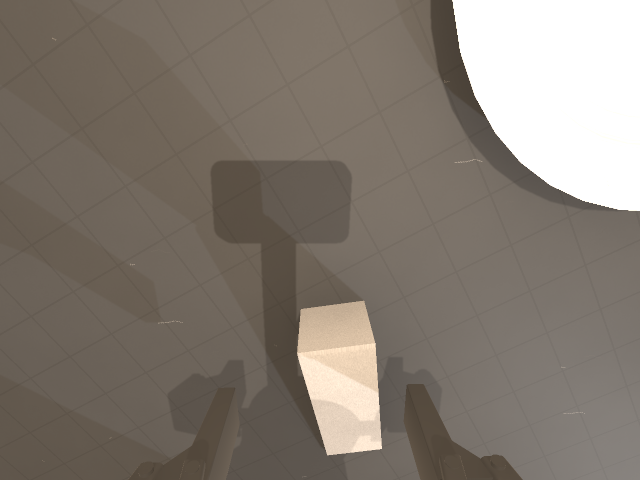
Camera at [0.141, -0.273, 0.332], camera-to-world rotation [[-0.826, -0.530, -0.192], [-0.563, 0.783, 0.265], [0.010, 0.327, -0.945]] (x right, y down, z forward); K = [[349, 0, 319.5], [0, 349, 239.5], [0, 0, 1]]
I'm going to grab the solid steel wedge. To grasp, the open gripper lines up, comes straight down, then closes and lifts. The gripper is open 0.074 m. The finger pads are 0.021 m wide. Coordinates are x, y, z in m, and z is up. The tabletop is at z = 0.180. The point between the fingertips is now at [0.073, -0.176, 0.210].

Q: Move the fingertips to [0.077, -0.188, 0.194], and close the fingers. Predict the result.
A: It's held firmly, and lifts cleanly.

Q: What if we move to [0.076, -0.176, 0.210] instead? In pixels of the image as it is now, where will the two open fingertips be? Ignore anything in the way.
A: [231, 404] and [399, 400]
